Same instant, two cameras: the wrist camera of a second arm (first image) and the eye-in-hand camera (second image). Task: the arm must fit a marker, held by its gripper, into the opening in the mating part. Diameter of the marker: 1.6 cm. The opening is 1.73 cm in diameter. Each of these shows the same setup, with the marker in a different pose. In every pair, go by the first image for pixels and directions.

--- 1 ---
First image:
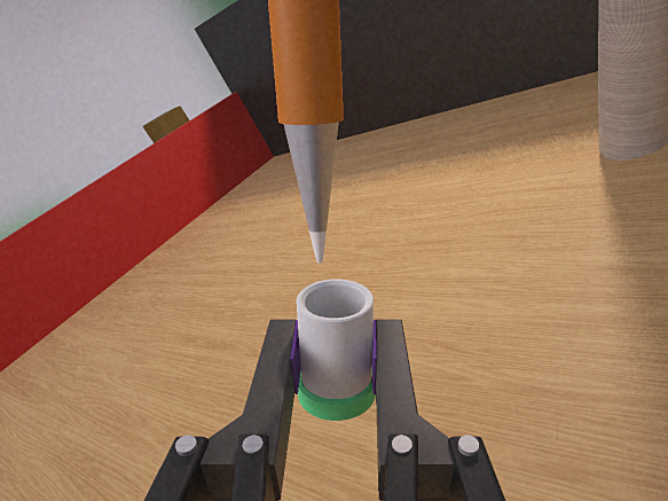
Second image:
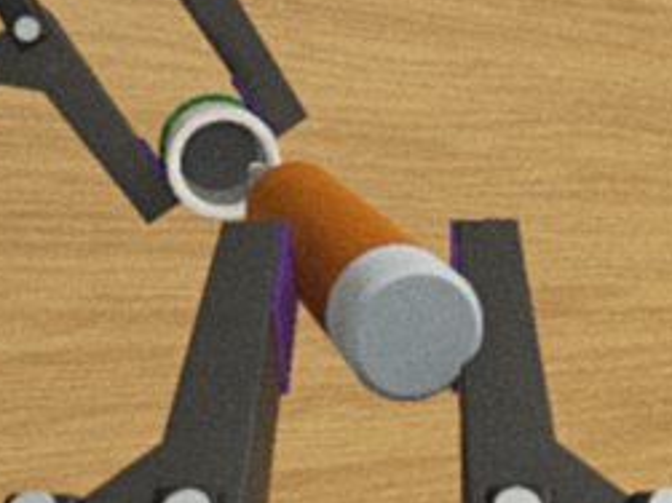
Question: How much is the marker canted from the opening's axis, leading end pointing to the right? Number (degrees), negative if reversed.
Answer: 1
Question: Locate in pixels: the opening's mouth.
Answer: [335, 298]
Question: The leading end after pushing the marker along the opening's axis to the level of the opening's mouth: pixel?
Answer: [321, 293]

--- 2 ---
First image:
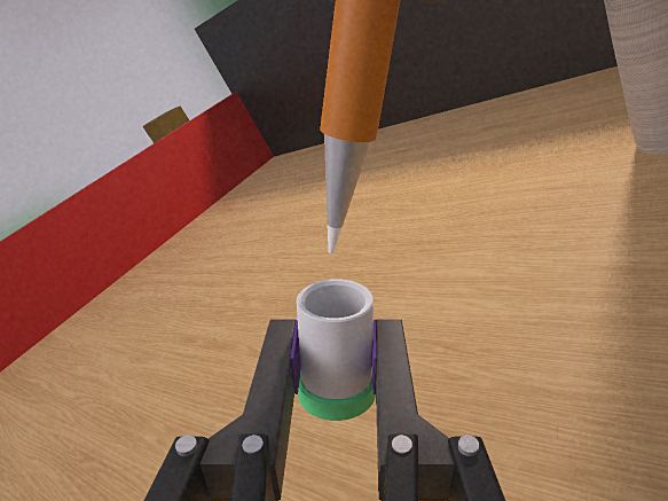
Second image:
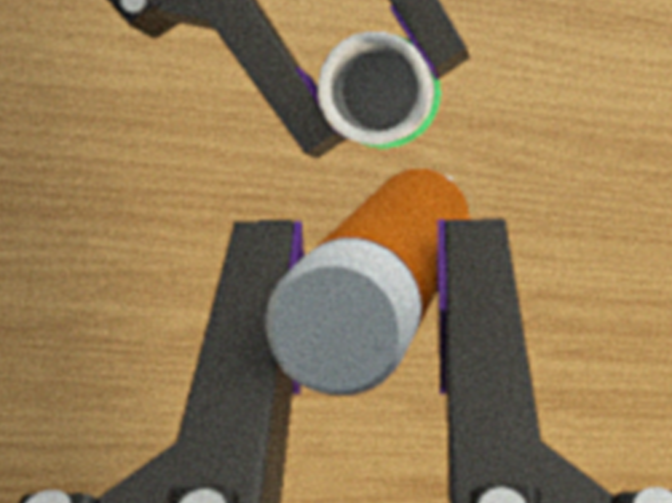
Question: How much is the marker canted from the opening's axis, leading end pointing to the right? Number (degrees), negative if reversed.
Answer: -9
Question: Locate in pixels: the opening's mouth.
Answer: [335, 298]
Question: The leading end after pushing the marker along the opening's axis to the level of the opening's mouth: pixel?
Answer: [331, 259]

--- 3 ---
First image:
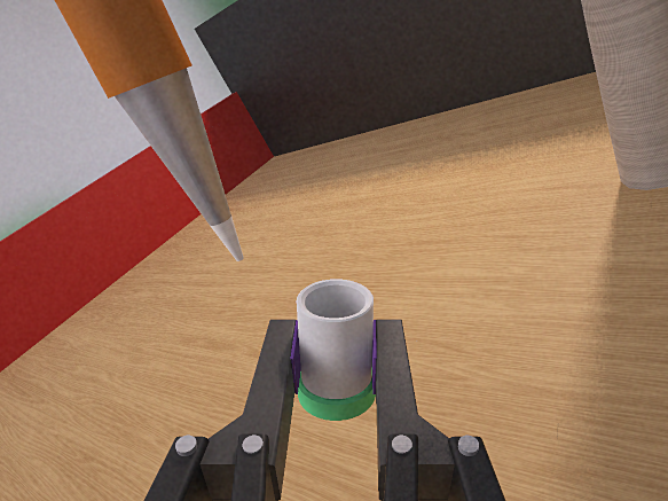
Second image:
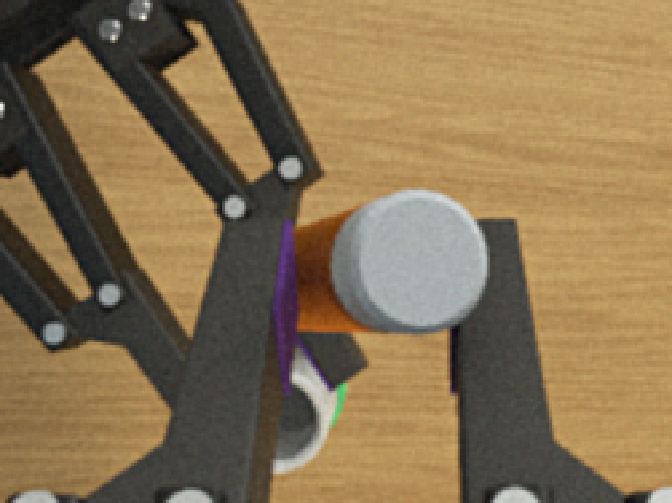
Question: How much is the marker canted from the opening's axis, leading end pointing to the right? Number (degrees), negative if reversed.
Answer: 19
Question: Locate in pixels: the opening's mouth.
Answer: [335, 298]
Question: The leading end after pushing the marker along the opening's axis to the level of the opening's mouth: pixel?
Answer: [252, 357]

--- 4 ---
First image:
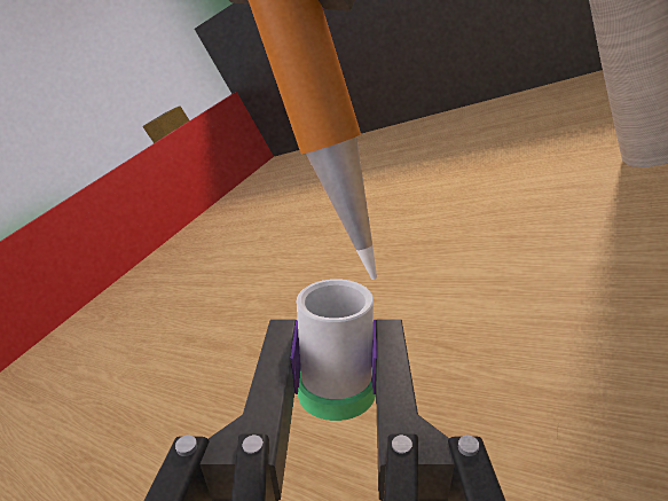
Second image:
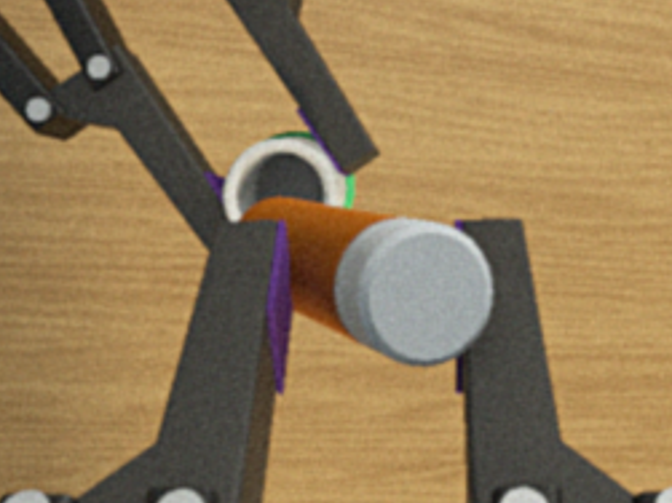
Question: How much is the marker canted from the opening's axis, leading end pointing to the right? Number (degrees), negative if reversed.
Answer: 18
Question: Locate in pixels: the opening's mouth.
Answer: [335, 298]
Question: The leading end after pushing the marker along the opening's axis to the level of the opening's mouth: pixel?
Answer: [373, 298]

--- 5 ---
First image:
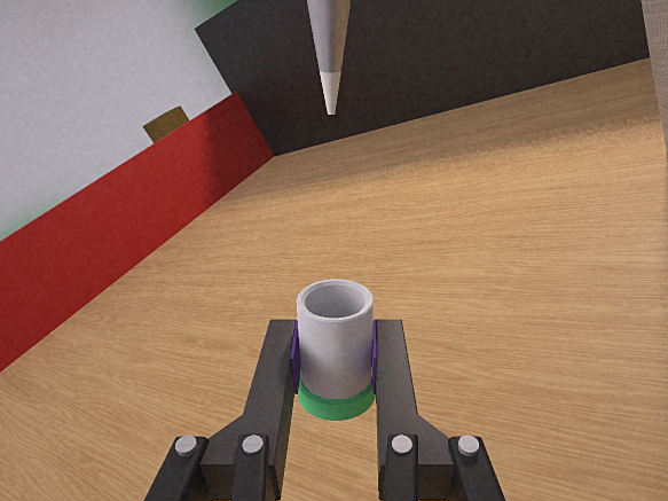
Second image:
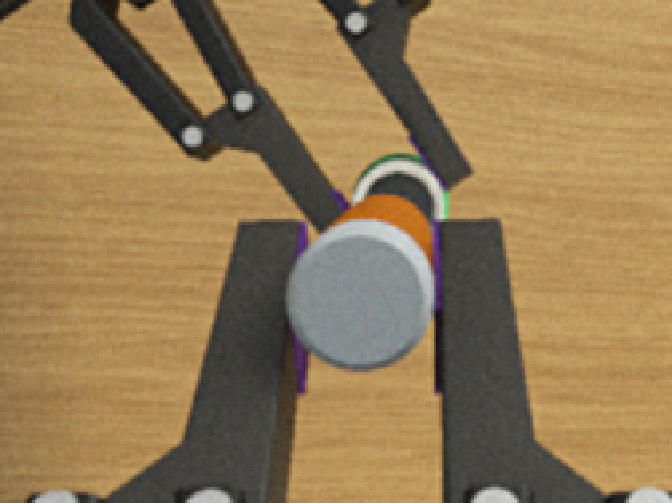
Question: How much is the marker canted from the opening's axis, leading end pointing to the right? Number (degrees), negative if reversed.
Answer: 0
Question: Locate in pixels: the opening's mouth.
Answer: [335, 298]
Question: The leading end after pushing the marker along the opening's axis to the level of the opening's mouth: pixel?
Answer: [335, 298]

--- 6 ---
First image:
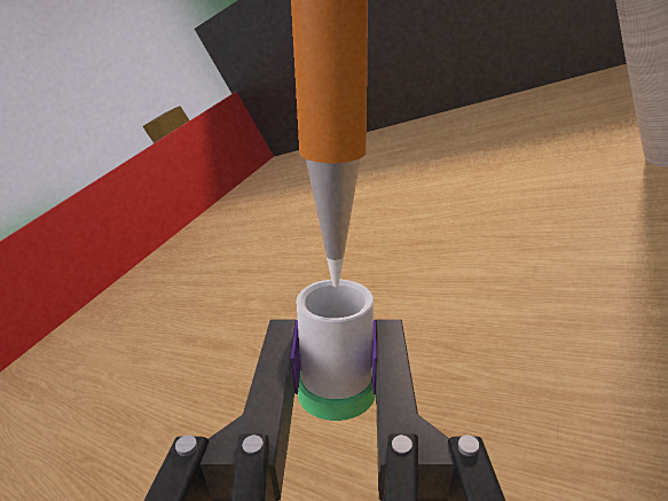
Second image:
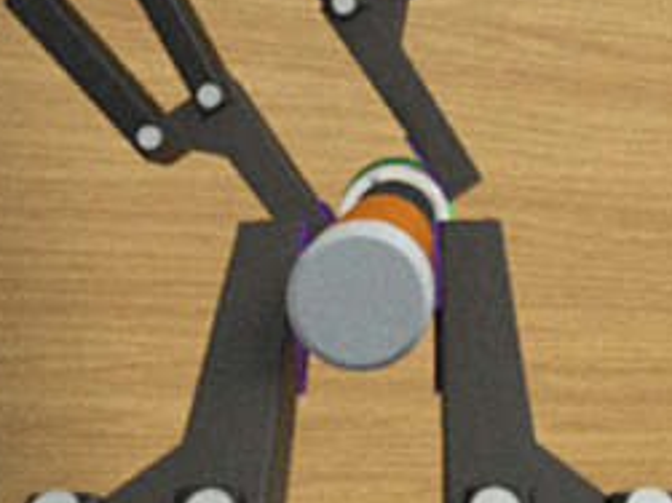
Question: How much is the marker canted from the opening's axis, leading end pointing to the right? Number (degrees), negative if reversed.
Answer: 0
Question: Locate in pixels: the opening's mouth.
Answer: [335, 298]
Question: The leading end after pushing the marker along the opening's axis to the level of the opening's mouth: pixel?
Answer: [336, 298]
